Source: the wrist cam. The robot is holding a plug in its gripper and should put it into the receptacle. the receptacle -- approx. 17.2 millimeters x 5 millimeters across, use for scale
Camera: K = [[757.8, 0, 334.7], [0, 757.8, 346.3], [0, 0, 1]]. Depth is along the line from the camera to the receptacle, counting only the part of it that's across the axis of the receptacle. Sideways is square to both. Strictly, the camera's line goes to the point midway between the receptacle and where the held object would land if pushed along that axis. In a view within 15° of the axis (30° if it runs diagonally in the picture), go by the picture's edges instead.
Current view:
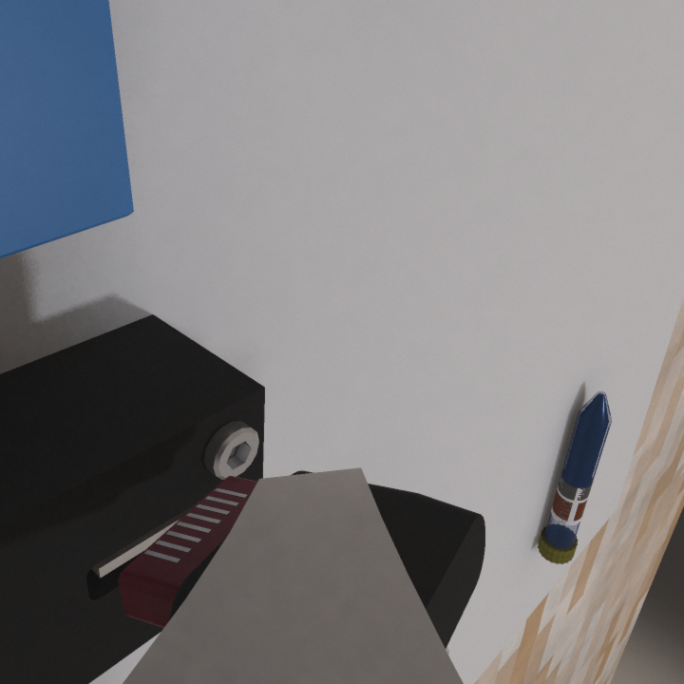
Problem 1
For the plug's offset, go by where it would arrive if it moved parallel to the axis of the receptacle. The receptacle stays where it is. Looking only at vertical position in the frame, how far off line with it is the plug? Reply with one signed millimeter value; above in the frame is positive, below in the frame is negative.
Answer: +1.8 mm

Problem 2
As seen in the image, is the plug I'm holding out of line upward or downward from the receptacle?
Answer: upward

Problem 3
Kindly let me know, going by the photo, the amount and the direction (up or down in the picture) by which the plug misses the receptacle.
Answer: Up, 1.8 mm

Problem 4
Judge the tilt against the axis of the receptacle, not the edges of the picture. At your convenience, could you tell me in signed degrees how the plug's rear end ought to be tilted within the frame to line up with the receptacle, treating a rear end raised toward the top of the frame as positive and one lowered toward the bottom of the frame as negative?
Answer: -21°

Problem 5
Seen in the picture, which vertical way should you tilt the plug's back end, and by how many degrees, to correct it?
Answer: Down, 21°

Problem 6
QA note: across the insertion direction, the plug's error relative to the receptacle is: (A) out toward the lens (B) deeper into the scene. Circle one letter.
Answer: A

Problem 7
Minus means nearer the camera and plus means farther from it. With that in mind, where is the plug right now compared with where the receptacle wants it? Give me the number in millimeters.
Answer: -10.9 mm

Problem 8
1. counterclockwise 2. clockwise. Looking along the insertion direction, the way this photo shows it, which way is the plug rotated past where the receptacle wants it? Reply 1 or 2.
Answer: 2
